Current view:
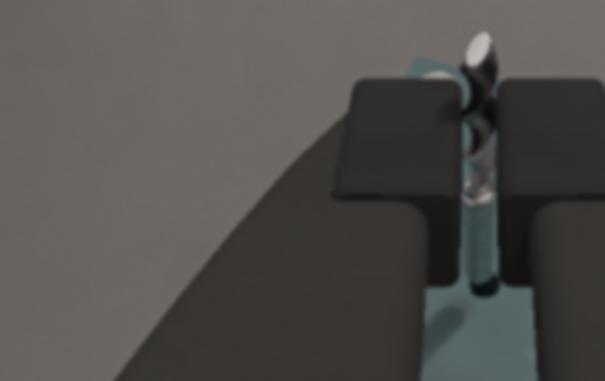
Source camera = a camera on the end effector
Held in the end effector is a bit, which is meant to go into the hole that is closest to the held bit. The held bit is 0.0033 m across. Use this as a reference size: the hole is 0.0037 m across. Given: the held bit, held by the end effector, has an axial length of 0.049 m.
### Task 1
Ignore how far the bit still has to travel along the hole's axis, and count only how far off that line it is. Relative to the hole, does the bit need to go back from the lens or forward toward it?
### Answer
Back from the lens, 1.9 mm.
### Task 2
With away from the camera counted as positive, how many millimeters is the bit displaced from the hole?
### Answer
-1.9 mm
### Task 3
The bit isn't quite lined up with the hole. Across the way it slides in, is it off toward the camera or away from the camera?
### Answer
toward
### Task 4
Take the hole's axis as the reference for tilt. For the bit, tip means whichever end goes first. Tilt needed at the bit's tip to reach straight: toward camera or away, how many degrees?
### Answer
Toward, 10°
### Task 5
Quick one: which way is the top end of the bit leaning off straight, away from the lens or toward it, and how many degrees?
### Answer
Toward the lens, 10°
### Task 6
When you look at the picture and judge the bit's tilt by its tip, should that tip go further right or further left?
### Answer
The tip should go further right.
